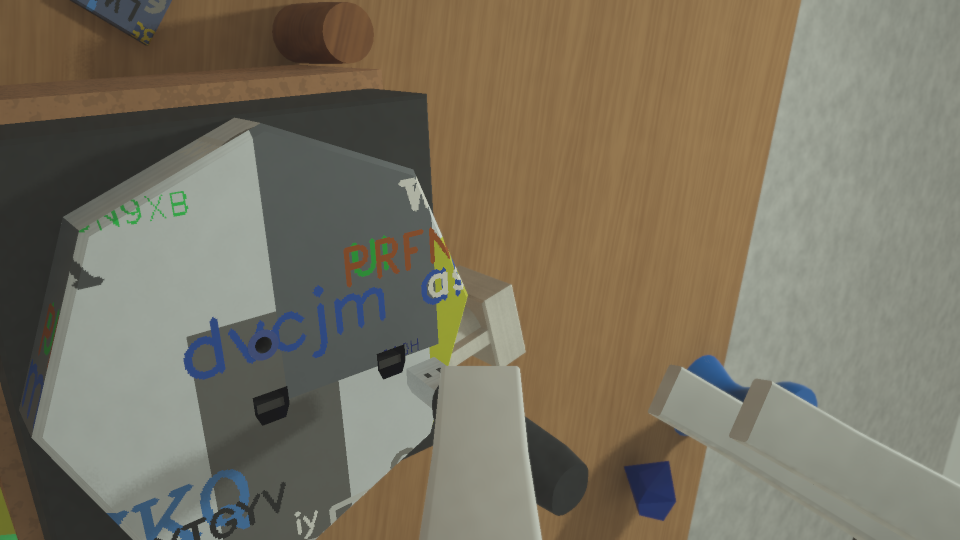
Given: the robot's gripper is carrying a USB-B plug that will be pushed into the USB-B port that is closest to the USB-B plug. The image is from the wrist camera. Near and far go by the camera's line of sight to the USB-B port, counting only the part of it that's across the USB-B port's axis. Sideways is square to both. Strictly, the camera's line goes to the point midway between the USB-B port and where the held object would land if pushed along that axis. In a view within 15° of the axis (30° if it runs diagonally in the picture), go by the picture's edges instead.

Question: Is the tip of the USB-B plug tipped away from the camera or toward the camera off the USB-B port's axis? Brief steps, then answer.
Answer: Tip at (420, 375)
30 mm back along its center line: (502, 438)
If it were straight, that would be at (503, 424)
The difference has a component of 6.6 px away from the camera
At about 3.11 px/mm, that's 6.6 / 3.11 = 2.1 mm
Its back end leans asin(2.1 / 30) = 4° that way, so its tip points toward the camera
So: Toward
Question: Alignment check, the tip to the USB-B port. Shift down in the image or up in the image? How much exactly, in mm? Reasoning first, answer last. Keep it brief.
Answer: Tip at (420, 375), USB-B port at (391, 362)
Gap along the axis ≈ 11.9 mm
Pushed straight in, it lands at (392, 358)
Its miss has a component of 3.7 px up in the image
Scale that way ≈ 4.04 px/mm
Offset = 3.7 / 4.04 = 0.9 mm
So: 0.9 mm down
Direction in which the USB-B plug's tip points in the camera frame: [-0.63, -0.34, 0.70]
